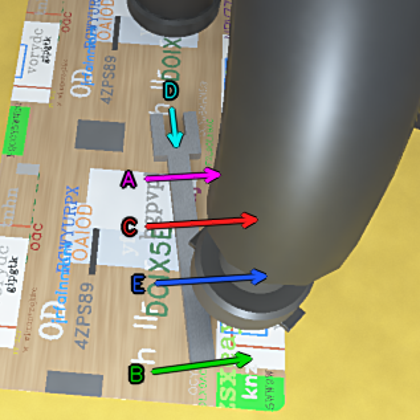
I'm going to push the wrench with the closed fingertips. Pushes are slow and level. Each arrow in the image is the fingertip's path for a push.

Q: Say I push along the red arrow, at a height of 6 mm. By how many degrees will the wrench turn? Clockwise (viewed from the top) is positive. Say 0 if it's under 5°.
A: -37
